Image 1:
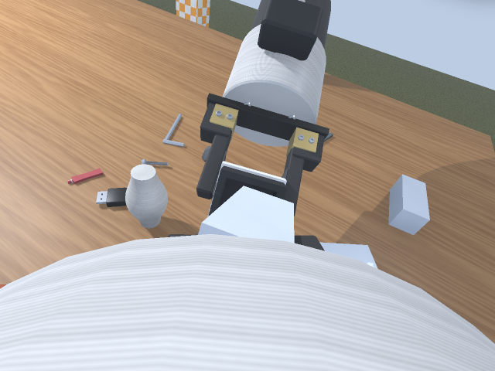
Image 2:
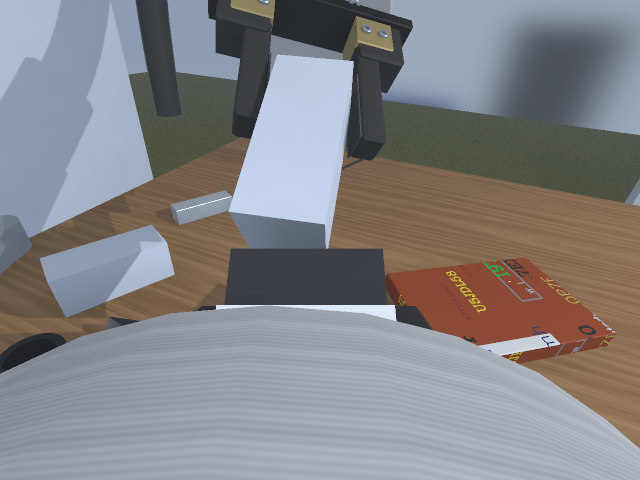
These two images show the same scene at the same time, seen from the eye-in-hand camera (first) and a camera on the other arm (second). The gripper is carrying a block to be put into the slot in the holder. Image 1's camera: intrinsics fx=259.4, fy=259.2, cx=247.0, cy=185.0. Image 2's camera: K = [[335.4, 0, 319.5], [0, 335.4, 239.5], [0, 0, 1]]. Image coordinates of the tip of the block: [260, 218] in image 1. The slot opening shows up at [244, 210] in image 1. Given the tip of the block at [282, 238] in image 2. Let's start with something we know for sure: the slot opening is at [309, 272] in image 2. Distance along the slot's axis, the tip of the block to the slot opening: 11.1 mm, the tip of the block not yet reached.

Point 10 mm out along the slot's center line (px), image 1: [244, 215]
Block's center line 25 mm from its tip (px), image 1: [253, 233]
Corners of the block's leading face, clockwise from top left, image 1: [243, 185], [293, 203], [276, 250], [228, 232]
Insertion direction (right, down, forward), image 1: [0.01, -0.20, 0.98]
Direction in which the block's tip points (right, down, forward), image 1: [0.17, -0.16, 0.97]
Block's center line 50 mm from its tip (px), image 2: [309, 121]
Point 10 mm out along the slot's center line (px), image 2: [309, 243]
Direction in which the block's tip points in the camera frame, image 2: [-0.16, 0.90, -0.40]
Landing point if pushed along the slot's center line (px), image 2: [281, 270]
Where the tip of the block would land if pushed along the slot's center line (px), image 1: [259, 212]

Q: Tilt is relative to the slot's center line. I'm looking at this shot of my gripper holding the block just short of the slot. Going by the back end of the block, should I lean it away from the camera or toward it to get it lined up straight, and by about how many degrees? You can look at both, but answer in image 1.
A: Away from the camera, 2°

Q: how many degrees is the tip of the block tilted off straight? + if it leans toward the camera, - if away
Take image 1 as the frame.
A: -2°

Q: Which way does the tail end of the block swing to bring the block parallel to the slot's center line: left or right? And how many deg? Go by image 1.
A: Right, 9 degrees

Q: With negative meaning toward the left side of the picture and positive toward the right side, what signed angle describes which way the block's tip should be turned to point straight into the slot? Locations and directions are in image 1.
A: -9°

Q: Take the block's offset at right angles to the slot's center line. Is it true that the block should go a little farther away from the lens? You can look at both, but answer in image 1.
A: No

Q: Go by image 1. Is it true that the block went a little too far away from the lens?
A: Yes

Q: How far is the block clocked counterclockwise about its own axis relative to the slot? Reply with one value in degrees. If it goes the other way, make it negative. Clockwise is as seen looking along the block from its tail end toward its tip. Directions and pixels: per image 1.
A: -2

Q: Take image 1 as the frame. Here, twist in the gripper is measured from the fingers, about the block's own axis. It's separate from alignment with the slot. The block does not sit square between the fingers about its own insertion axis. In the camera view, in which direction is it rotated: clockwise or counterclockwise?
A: Clockwise

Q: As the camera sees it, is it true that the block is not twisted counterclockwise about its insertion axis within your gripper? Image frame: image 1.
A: Yes

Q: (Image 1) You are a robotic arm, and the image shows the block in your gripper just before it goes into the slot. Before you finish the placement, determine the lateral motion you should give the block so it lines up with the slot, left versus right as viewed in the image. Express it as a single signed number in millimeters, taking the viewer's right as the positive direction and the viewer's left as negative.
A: -9 mm

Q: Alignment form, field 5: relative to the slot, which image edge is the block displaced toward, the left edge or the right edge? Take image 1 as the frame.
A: Right edge
